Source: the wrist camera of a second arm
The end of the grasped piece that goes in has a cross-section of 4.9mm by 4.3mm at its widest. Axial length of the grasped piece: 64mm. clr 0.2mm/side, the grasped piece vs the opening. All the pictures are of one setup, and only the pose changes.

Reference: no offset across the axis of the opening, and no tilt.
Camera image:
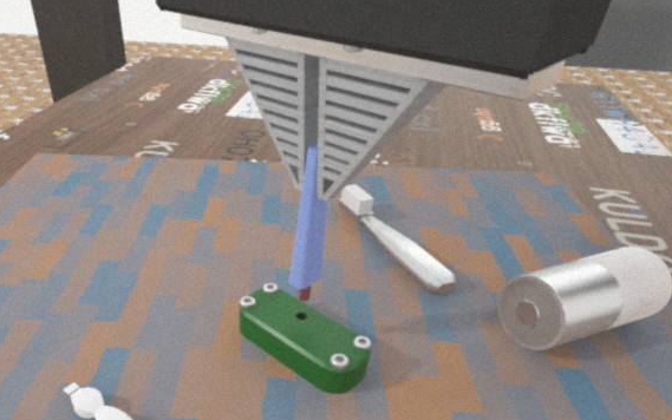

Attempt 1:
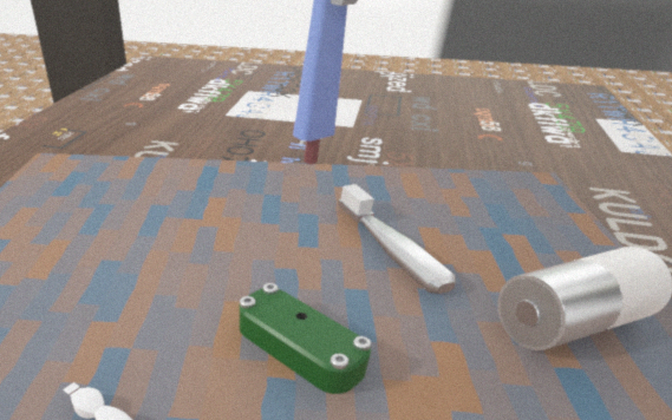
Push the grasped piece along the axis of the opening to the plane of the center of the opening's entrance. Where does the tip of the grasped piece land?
(295, 311)
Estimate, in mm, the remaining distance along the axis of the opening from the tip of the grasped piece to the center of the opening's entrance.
67.2 mm

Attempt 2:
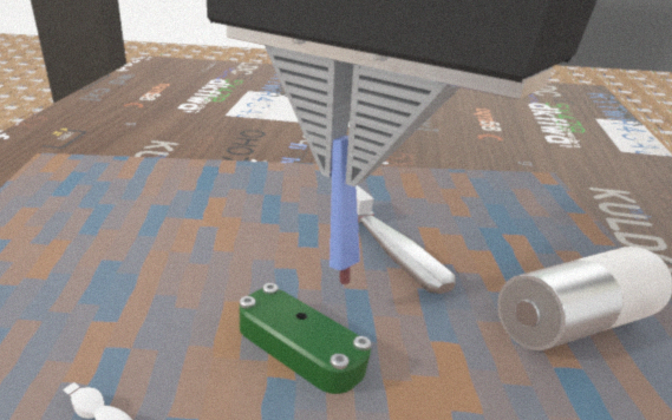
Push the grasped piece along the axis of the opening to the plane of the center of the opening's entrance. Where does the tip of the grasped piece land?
(344, 285)
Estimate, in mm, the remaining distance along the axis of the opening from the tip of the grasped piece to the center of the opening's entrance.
2.0 mm
